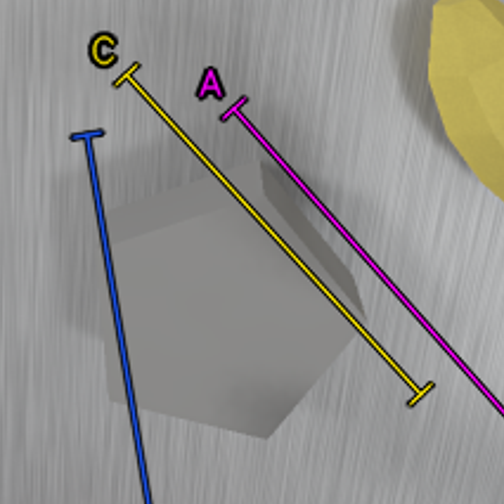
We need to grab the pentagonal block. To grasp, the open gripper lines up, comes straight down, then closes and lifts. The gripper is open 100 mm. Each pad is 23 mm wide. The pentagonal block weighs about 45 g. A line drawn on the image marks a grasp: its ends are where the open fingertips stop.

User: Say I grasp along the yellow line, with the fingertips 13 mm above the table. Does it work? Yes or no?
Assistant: Yes
